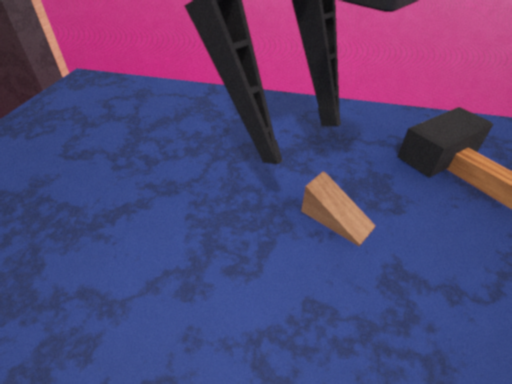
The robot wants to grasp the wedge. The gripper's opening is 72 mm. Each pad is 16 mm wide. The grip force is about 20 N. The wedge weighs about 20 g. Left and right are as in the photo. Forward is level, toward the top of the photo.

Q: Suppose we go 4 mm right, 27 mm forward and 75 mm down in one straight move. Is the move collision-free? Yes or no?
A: No
